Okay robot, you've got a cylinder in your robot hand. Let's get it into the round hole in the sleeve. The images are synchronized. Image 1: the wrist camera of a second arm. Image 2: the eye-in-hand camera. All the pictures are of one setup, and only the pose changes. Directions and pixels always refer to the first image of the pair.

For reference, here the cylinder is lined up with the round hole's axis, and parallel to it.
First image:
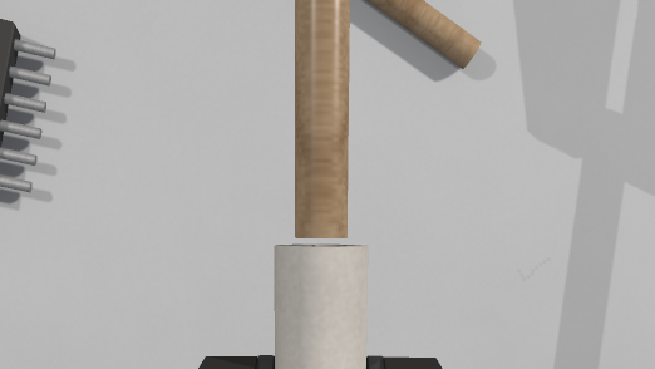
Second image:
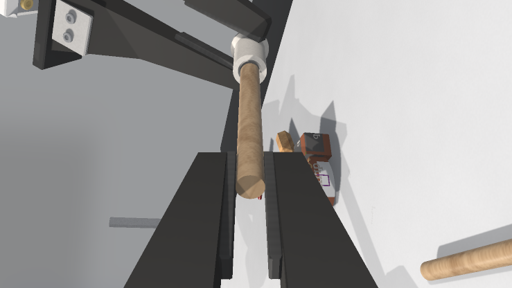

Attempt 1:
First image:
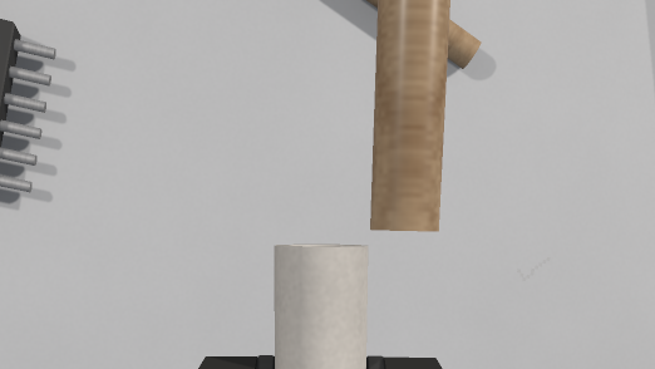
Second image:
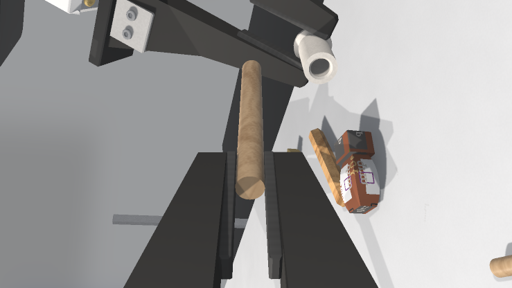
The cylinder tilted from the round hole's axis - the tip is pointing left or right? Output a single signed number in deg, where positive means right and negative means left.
-1
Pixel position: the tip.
x=404, y=230

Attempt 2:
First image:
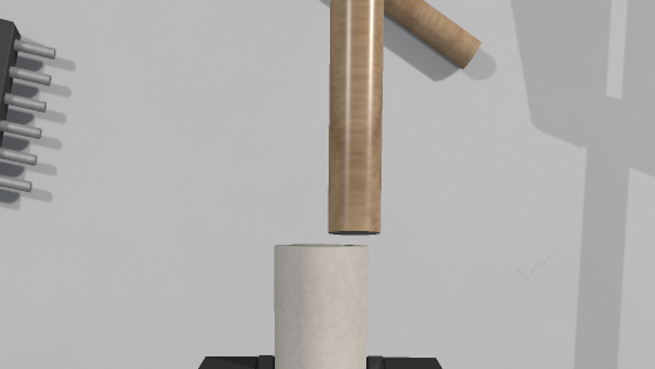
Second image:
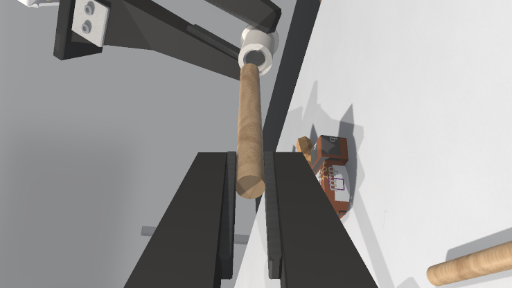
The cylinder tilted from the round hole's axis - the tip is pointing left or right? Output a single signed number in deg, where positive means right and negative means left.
0
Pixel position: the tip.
x=354, y=233

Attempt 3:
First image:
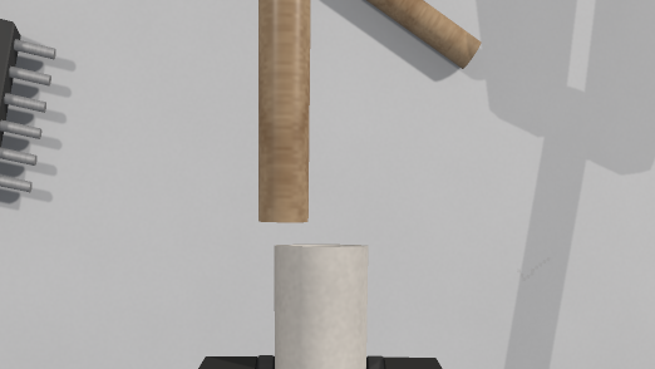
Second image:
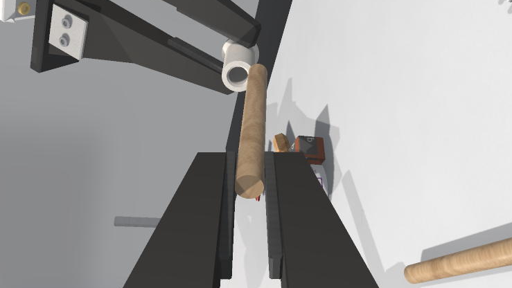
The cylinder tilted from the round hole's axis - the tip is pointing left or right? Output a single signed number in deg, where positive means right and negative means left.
0
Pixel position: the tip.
x=283, y=221

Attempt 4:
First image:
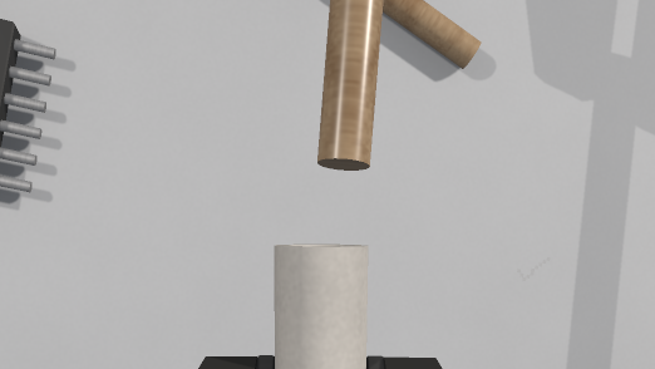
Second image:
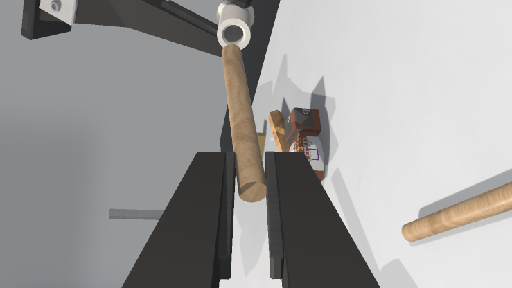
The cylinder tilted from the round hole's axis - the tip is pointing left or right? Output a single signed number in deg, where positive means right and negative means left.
-4
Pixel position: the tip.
x=343, y=164
